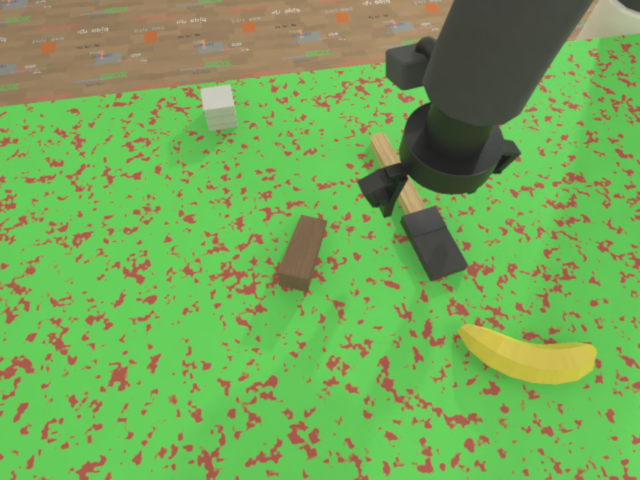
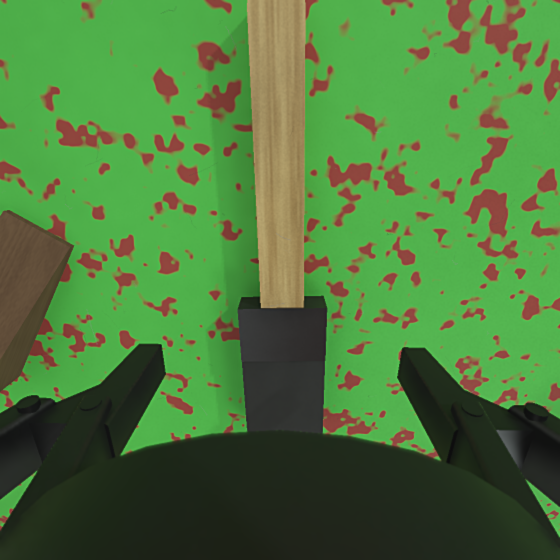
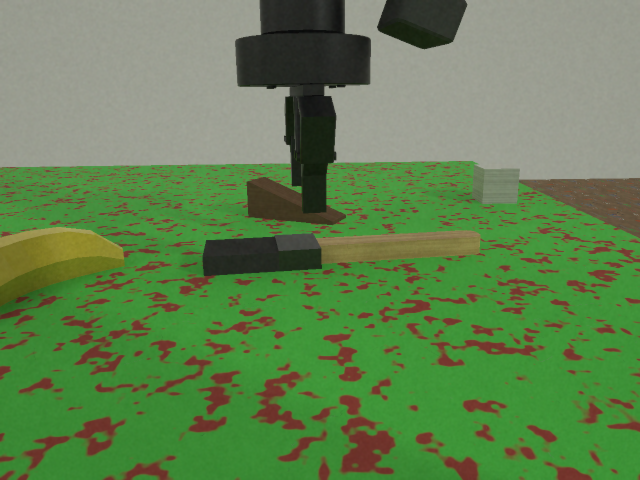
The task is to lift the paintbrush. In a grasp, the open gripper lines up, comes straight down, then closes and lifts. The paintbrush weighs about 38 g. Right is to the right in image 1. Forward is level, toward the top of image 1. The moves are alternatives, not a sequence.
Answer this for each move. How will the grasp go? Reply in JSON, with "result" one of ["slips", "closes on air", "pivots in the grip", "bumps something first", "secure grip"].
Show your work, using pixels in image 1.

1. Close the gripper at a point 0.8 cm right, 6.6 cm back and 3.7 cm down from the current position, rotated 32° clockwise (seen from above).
Open fingertips: (393, 269) and (476, 287)
Their height above the table: 0.5 cm
Way in: clear.
The fingers overlap it by 0.7 cm from their tips.
They meet a corner or a slope.
That's too steep for friction to hold.
Answer: {"result": "slips"}

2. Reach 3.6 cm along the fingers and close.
Open fingertips: (383, 229) and (454, 209)
Their height above the table: 0.6 cm
Way in: clear.
The fingers overlap it by 0.7 cm from their tips.
Width at the pads: 3.7 cm
Once gripped, the pads press on it head-on.
Weight: about 38 g
Center of mass: (415, 210), 0.9 cm horizontally from the middle of where it's gripped
The pads can hold that.
Answer: {"result": "secure grip"}

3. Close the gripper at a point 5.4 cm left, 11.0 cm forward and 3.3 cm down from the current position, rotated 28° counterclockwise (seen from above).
Open fingertips: (338, 154) and (385, 115)
Their height above the table: 0.8 cm
Way in: clear.
Between the pads: nothing. They close 0.4 cm to the side of it.
Answer: {"result": "closes on air"}

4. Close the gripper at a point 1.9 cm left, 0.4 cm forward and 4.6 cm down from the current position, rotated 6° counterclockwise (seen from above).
Open fingertips: (365, 234) and (432, 208)
Their height above the table: -0.4 cm
Way in: a finger hits the table at (430, 201).
Answer: {"result": "bumps something first"}

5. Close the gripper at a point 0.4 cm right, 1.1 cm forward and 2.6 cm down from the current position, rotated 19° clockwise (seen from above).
Open fingertips: (385, 204) and (463, 205)
Their height above the table: 1.6 cm
Way in: clear.
Between the pads: nothing. They close 0.3 cm short of it.
Answer: {"result": "closes on air"}
